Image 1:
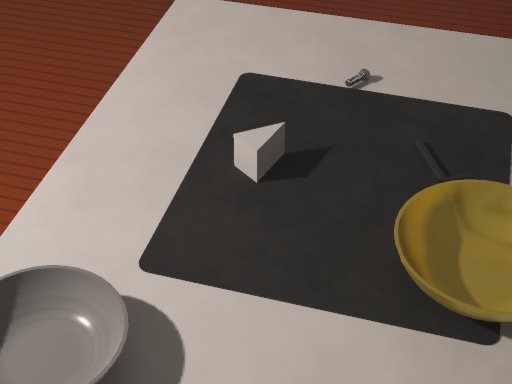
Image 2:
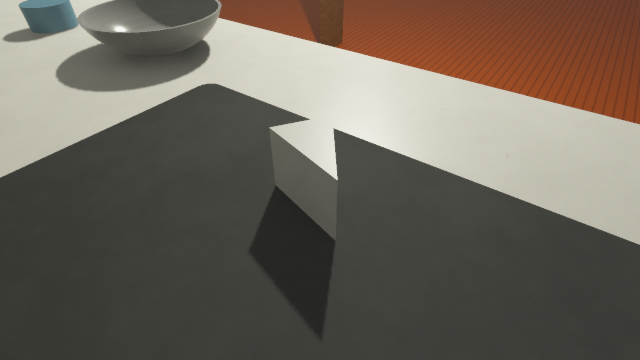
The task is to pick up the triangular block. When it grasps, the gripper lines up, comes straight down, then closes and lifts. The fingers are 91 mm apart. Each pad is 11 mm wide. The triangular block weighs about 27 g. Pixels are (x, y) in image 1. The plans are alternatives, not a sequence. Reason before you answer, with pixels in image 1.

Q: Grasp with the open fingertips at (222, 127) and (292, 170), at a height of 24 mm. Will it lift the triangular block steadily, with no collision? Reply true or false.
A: Way in: clear.
The fingers overlap it by 13 mm from their tips.
Width at the pads: 27 mm
Once gripped, the pads press on it about 20° from head-on.
Weight: about 27 g
Center of mass: (258, 151), 3 mm horizontally from the middle of where it's gripped
The pads can hold that.
Answer: true

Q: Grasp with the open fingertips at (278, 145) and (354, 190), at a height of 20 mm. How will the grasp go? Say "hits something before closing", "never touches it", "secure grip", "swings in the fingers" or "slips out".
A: Way in: a finger hits the triangular block at (274, 133).
Answer: hits something before closing

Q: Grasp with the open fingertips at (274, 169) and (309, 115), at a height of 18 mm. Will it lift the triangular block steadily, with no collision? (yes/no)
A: Way in: clear.
Between the pads: nothing. They close 3 mm to the side of it.
Answer: no

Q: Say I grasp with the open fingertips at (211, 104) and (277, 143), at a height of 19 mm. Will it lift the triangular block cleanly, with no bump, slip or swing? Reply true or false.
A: Way in: a finger hits the triangular block at (282, 125).
Answer: false

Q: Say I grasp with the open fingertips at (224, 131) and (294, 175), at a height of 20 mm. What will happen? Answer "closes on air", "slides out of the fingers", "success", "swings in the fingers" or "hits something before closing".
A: Way in: clear.
The fingers overlap it by 17 mm from their tips.
Width at the pads: 27 mm
Once gripped, the pads press on it about 20° from head-on.
Weight: about 27 g
Center of mass: (258, 151), 3 mm horizontally from the middle of where it's gripped
The pads can hold that.
Answer: success

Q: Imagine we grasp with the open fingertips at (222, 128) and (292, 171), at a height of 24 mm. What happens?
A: Way in: clear.
The fingers overlap it by 14 mm from their tips.
Width at the pads: 27 mm
Once gripped, the pads press on it about 20° from head-on.
Weight: about 27 g
Center of mass: (258, 151), 4 mm horizontally from the middle of where it's gripped
The pads can hold that.
Answer: It's held firmly, and lifts cleanly.

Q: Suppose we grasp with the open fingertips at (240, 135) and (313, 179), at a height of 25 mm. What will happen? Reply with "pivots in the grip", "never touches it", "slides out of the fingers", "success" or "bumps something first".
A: Way in: clear.
The fingers overlap it by 13 mm from their tips.
Width at the pads: 27 mm
Once gripped, the pads press on it about 20° from head-on.
Weight: about 27 g
Center of mass: (258, 151), 1 mm horizontally from the middle of where it's gripped
The pads can hold that.
Answer: success

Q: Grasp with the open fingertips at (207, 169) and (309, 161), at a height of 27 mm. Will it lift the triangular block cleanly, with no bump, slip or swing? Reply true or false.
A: Way in: clear.
Between the pads: nothing. They close 3 mm to the side of it.
Answer: false
